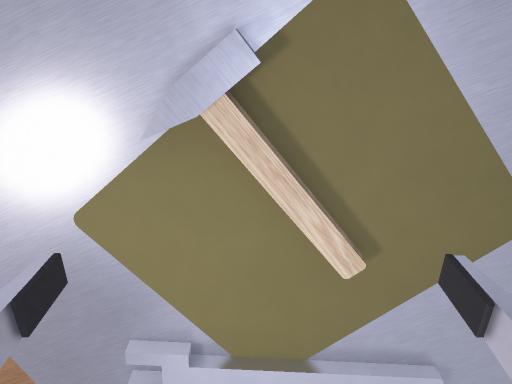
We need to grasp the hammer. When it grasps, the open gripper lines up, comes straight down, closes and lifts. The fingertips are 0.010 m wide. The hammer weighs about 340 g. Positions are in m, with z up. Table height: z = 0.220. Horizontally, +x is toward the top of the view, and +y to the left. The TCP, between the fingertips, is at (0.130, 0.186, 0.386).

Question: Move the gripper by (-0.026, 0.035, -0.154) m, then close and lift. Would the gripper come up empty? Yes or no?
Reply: Yes
